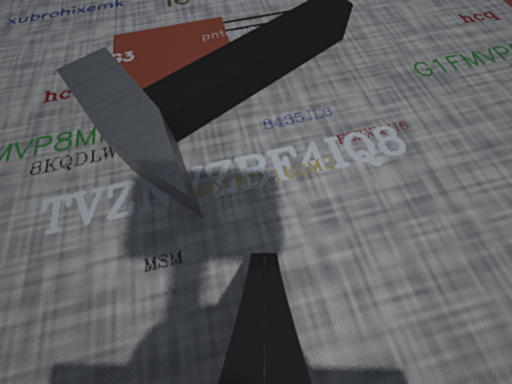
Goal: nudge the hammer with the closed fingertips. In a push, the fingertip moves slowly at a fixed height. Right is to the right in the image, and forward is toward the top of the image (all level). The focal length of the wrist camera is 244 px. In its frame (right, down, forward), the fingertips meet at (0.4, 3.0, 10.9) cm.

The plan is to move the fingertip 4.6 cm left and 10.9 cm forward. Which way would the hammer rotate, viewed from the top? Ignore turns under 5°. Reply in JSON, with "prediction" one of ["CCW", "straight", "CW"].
{"prediction": "CCW"}

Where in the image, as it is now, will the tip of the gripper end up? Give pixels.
(190, 87)

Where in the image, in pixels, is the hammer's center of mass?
(142, 116)

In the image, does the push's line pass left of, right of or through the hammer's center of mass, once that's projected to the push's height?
Right of it

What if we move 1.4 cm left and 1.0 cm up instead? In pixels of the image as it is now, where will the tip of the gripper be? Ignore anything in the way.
(228, 256)

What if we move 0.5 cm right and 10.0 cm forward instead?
(269, 95)
